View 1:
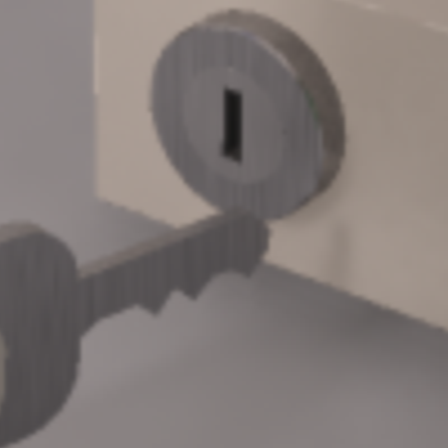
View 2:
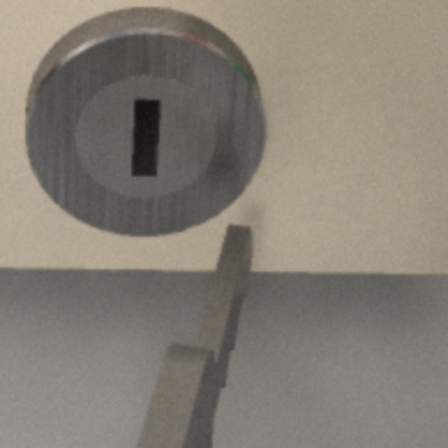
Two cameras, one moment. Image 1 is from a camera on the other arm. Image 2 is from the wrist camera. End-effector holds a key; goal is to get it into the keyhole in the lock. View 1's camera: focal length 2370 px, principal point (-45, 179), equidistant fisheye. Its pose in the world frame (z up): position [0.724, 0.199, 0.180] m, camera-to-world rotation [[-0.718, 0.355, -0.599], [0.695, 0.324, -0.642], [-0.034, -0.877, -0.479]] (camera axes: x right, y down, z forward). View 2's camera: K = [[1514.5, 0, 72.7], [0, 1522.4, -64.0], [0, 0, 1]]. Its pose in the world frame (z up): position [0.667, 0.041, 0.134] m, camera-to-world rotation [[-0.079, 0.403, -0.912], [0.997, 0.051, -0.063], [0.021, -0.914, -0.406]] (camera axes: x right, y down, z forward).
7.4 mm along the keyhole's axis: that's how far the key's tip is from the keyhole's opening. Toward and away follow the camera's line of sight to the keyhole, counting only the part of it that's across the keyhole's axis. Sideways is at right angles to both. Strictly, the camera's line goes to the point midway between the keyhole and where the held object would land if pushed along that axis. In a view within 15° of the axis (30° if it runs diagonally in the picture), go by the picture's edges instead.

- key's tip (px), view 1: (263, 234)
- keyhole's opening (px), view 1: (232, 125)
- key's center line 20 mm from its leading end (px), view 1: (128, 288)
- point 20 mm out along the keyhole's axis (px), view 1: (130, 189)
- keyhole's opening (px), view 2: (145, 137)
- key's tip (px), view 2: (241, 245)
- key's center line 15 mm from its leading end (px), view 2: (218, 336)
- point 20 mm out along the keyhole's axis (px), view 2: (156, 251)
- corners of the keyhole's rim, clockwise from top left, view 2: (134, 98), (160, 99), (157, 176), (131, 175)
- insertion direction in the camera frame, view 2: [0.00, -0.41, 0.91]
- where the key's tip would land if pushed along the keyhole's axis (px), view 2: (234, 204)
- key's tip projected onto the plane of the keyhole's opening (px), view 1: (299, 209)
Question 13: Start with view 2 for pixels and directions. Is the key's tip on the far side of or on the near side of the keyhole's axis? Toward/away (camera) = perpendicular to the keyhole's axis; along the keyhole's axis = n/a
far side
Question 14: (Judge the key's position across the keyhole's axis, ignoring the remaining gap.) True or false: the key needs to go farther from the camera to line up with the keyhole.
False
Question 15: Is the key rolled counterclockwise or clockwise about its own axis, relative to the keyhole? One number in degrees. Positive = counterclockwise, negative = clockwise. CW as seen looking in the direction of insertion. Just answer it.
1
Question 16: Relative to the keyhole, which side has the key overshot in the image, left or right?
Right
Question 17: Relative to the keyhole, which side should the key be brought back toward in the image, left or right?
Left
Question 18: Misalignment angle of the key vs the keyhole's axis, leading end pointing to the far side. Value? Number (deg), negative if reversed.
3
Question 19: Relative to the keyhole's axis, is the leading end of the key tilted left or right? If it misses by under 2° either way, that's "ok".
right
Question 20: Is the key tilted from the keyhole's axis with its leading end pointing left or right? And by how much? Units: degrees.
14° right
